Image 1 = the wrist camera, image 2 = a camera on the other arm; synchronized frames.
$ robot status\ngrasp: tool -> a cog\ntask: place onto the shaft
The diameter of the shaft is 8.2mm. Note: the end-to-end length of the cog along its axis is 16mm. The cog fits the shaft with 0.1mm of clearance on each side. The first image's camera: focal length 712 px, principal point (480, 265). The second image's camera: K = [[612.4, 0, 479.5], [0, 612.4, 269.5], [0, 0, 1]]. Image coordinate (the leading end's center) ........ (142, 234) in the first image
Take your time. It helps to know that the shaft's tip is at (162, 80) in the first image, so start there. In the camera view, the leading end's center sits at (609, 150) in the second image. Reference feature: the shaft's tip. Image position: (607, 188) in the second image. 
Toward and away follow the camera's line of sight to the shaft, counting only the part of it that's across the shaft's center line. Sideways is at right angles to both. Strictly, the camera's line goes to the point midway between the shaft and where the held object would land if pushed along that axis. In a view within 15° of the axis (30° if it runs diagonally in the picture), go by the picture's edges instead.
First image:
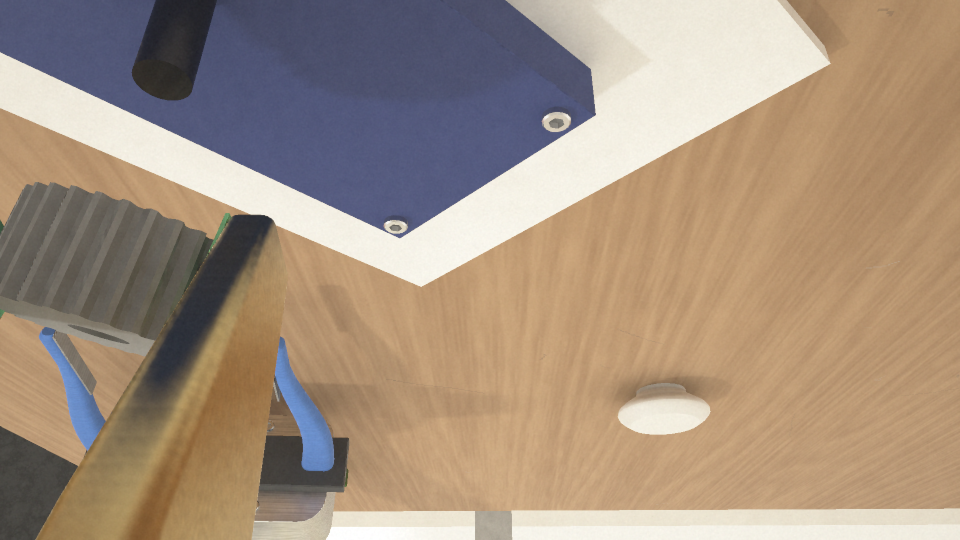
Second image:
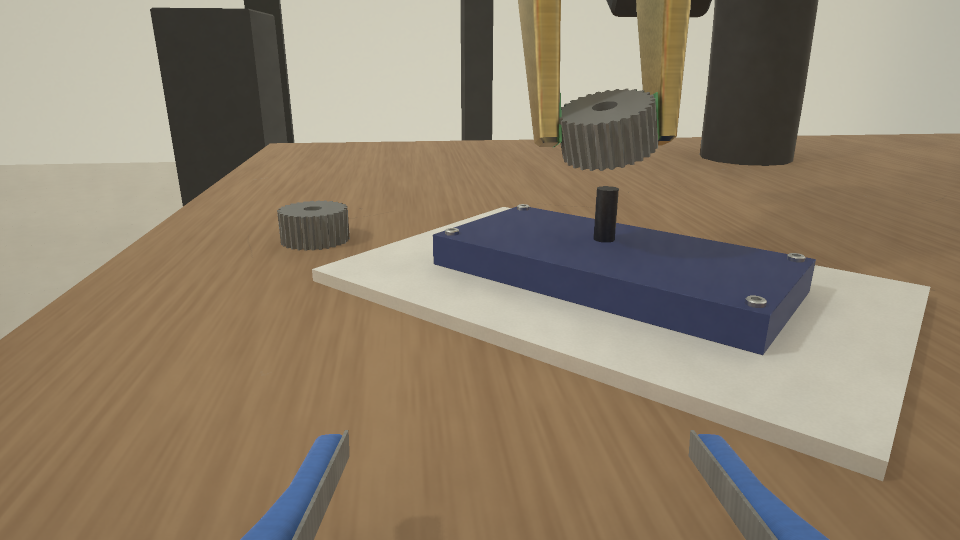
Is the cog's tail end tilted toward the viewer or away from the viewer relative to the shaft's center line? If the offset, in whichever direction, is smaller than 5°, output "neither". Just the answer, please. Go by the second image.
toward

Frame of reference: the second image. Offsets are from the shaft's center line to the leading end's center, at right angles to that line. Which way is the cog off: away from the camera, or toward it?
toward

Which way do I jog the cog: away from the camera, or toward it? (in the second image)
away

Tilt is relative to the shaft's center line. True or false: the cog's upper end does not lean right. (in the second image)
true

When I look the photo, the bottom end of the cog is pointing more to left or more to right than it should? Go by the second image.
right

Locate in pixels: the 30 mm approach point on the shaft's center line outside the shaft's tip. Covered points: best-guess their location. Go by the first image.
(107, 259)

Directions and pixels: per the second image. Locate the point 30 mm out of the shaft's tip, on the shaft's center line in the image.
(613, 106)

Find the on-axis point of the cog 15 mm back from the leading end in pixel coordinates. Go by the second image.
(604, 108)

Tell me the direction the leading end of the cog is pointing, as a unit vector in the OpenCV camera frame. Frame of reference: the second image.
[0.22, 0.83, 0.52]

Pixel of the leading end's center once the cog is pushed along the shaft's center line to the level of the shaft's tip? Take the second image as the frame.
(606, 197)

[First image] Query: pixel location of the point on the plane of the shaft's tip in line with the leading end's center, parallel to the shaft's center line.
(166, 147)
